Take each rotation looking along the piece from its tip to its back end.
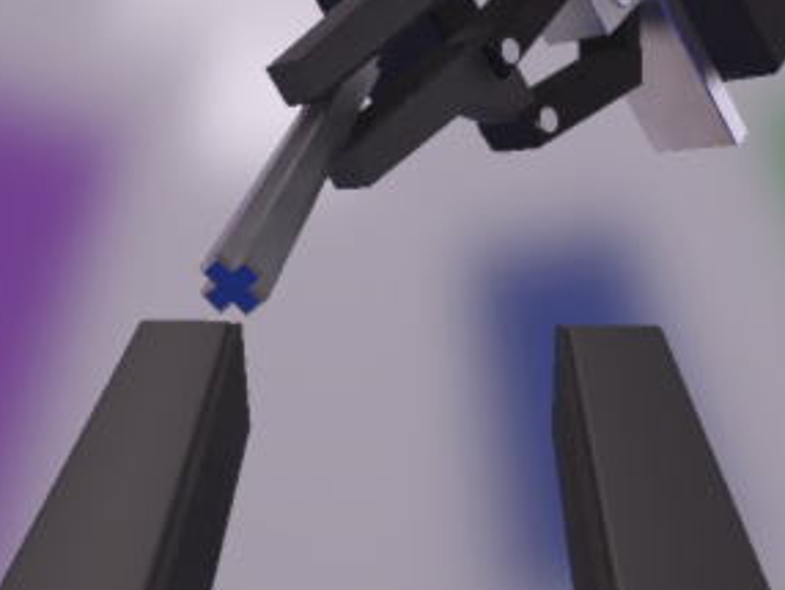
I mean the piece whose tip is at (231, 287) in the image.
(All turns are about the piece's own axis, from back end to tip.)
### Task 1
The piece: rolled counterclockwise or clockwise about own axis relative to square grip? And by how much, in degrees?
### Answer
counterclockwise, 15°
